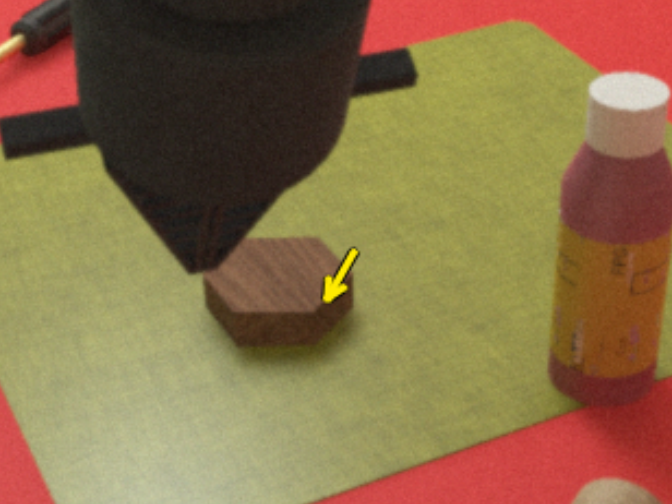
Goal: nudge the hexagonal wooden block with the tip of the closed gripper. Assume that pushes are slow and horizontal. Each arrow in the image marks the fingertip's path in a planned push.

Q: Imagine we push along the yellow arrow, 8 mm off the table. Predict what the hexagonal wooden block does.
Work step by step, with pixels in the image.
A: The push goes from [354, 251] to [327, 298].
In the image, it goes mostly down.
The center of mass is at [278, 290].
The push's line passes right of the center of mass.
Pushing down, right of the center of mass, turns it clockwise.
Answer: It slides, and turns clockwise by about 30° (seen from above).
